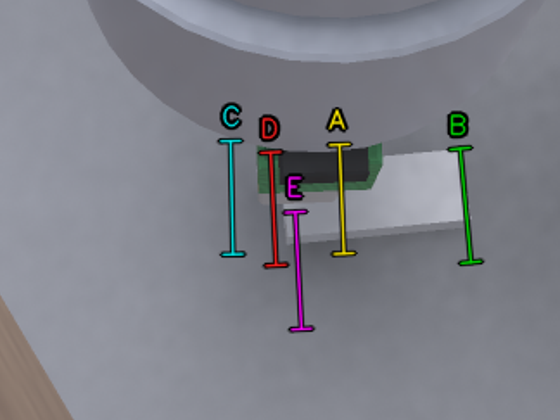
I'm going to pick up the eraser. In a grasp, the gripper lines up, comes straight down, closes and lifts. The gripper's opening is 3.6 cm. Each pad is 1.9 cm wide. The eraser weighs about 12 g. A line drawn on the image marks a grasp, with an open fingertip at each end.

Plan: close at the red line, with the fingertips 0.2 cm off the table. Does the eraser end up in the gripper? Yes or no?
Yes
